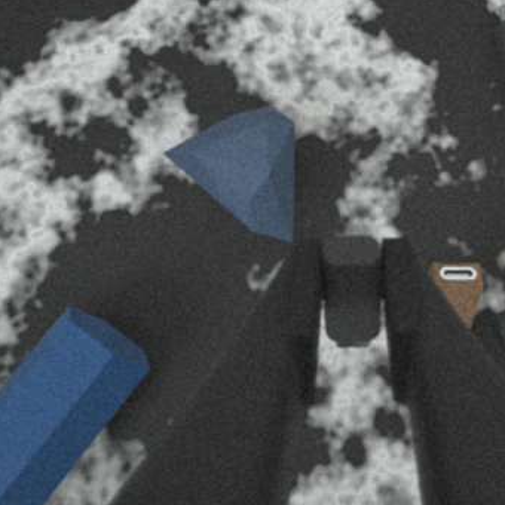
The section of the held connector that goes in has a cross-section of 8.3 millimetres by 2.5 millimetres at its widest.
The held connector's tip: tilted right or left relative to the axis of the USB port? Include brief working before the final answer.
Tip at x=353, y=343
30 mm back along its center line: x=351, y=264
If it were straight, that would be at x=358, y=265
The difference has a component of 6.3 px left
At about 4.96 px/mm, that's 6.3 / 4.96 = 1.3 mm
Its tail end leans asin(1.3 / 30) = 2° that way, so its tip points right
Answer: right

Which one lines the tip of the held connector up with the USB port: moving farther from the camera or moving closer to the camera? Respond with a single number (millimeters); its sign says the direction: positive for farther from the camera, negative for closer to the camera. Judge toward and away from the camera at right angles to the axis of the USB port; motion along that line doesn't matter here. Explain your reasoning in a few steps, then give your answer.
Tip at x=353, y=343, USB port at x=458, y=273
Gap along the axis ≈ 8.6 mm
Pushed straight in, it lands at x=351, y=361
Its miss has a component of 106.8 px closer to the camera
Scale that way ≈ 3.21 px/mm
Offset = 106.8 / 3.21 = 33.3 mm
Answer: 33.3

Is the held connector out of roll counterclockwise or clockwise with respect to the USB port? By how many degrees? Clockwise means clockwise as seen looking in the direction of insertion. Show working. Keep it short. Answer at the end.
Across its tip, its midline runs from x=335, y=344 to x=370, y=343
Matched to the USB port, that would run from x=335, y=344 to x=370, y=343
So it's rolled about 0°
Answer: 0°

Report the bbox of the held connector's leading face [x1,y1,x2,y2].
[335, 338, 370, 348]

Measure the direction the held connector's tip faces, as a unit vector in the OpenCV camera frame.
[-0.02, 0.70, 0.71]

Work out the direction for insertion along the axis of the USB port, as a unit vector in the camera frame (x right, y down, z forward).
[-0.06, 0.70, 0.71]

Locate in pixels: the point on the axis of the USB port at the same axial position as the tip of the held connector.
x=463, y=254
